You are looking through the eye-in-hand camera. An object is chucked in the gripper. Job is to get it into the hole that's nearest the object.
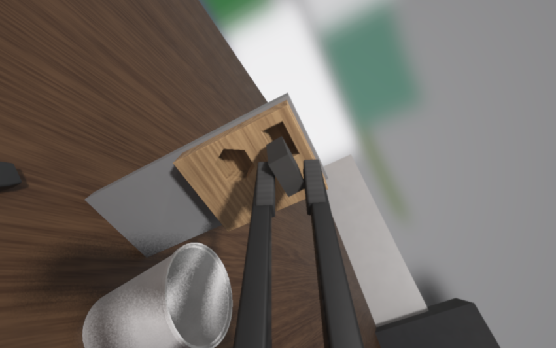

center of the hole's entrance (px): [280, 143]
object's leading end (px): [282, 154]
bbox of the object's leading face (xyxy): [266, 136, 297, 172]
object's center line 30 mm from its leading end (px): [288, 176]
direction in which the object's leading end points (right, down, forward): [-0.13, -0.39, 0.91]
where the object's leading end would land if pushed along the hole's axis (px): [282, 151]
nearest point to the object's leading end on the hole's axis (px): [280, 146]
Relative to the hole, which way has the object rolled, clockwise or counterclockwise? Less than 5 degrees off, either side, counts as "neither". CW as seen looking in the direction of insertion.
neither
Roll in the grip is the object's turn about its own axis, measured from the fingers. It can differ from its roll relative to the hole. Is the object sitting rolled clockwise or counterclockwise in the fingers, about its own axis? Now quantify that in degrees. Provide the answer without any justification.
counterclockwise, 25.0 degrees
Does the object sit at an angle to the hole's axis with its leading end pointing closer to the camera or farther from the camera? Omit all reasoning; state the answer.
farther
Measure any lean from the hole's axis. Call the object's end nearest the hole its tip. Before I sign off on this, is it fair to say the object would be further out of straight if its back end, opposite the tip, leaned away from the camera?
No
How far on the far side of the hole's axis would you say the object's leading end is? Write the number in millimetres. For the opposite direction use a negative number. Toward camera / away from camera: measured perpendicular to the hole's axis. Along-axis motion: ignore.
5
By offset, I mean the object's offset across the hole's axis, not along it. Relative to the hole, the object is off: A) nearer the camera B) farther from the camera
B
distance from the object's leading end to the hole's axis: 5 mm
